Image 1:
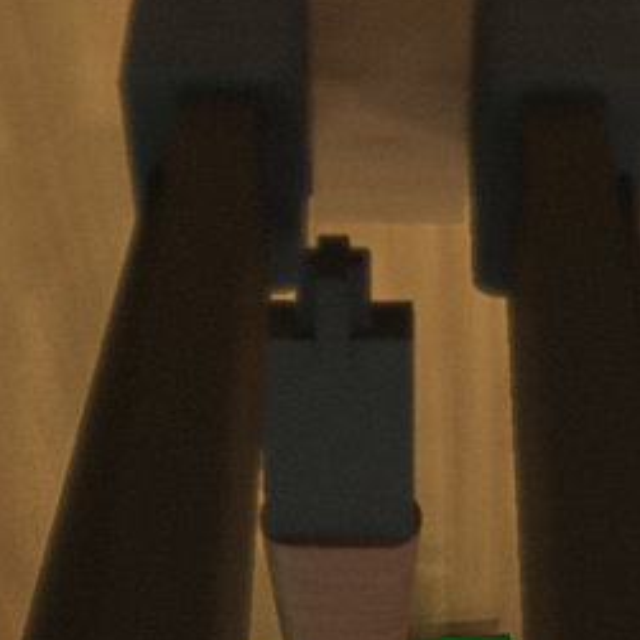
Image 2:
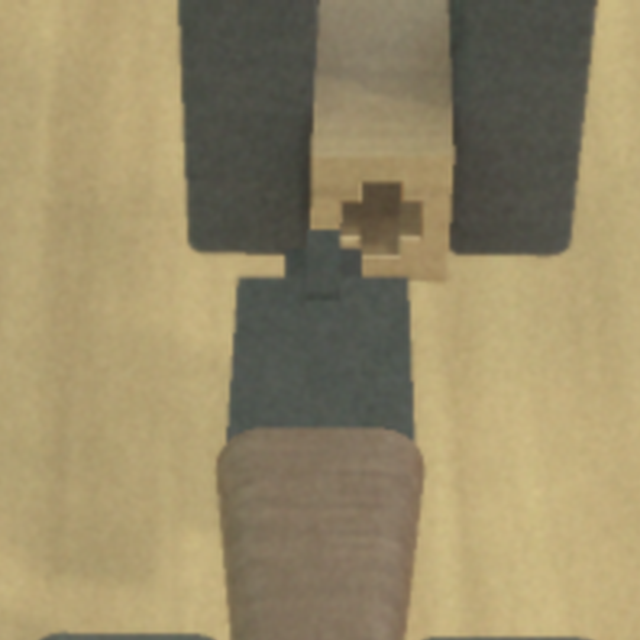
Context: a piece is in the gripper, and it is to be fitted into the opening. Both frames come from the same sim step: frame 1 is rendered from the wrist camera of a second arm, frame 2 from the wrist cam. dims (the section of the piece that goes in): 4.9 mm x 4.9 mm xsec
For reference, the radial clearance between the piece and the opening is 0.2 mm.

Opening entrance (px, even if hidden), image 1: x=389, y=174
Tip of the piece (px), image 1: x=332, y=256
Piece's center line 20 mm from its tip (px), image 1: x=339, y=472
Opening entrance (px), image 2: x=380, y=220
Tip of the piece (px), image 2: x=323, y=261
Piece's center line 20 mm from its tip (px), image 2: x=320, y=428
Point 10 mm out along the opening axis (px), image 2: x=379, y=301
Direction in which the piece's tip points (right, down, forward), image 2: [0.06, -0.66, 0.74]
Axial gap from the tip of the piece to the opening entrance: 6.5 mm
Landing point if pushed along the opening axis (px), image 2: x=325, y=210
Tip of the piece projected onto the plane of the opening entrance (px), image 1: x=331, y=180
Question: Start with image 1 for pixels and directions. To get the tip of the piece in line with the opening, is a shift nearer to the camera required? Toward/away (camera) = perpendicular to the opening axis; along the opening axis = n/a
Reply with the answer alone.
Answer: No
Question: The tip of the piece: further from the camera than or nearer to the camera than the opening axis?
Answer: Nearer
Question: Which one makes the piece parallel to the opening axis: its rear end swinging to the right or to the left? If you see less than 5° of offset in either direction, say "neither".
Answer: neither
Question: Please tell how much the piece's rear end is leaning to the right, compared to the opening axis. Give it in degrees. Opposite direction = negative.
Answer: 1
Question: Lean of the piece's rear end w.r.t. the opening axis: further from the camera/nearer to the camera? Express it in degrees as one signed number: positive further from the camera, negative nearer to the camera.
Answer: -2
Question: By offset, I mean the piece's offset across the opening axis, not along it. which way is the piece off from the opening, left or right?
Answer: left
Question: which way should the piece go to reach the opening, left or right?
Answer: right
